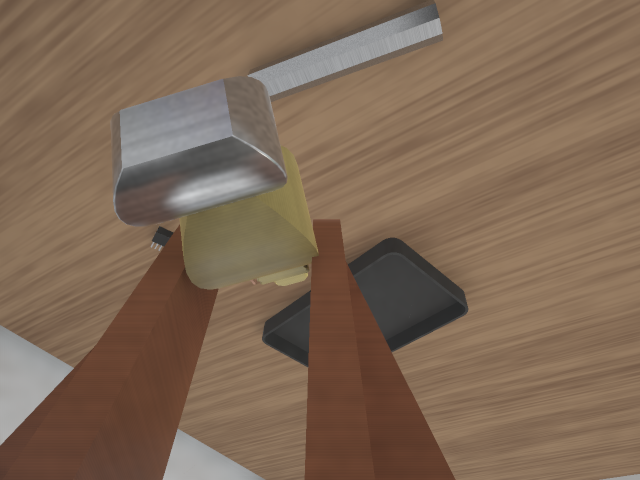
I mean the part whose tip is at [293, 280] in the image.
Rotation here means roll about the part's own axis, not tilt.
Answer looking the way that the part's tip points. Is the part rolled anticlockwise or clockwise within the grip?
Anticlockwise
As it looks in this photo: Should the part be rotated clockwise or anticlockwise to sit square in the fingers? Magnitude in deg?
Clockwise, 13 deg
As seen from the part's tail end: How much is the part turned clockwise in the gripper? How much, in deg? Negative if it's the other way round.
-13
